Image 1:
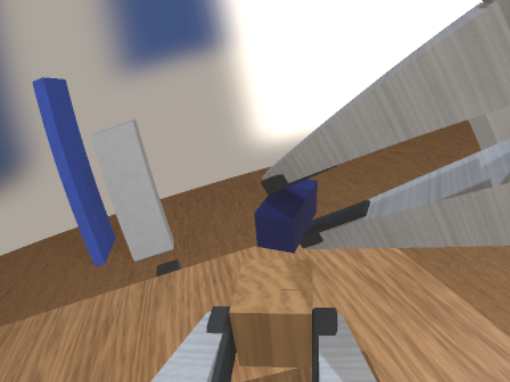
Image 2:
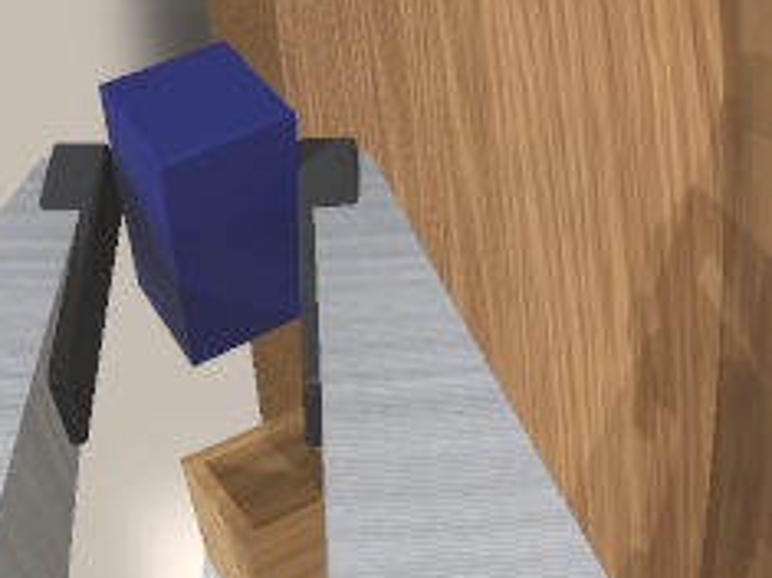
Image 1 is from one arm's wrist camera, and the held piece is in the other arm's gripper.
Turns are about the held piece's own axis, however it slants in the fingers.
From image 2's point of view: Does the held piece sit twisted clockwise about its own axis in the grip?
No

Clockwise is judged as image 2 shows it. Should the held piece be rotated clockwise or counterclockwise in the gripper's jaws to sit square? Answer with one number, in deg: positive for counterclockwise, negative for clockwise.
-31

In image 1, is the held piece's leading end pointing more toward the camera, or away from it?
Toward

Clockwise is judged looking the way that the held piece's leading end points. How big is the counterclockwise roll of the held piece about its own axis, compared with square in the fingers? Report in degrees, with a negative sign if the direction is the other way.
31
